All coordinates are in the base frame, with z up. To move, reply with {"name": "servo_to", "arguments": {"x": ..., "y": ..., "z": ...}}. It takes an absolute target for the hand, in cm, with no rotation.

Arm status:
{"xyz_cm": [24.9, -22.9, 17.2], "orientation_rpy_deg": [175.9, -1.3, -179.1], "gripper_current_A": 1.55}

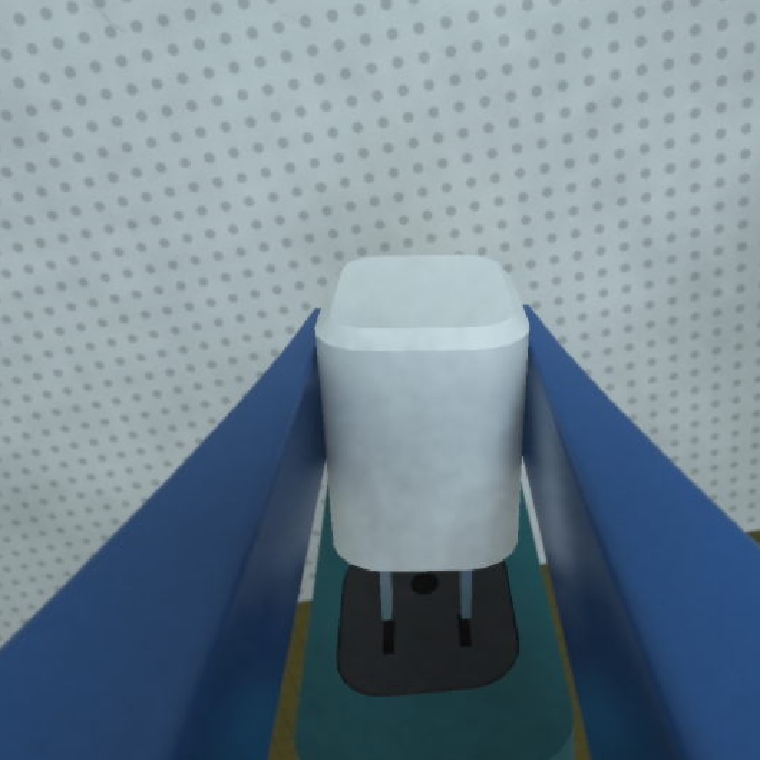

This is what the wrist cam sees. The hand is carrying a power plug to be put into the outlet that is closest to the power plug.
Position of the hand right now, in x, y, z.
[24.9, -22.9, 17.2]

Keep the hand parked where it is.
{"name": "servo_to", "arguments": {"x": 24.9, "y": -22.9, "z": 17.2}}
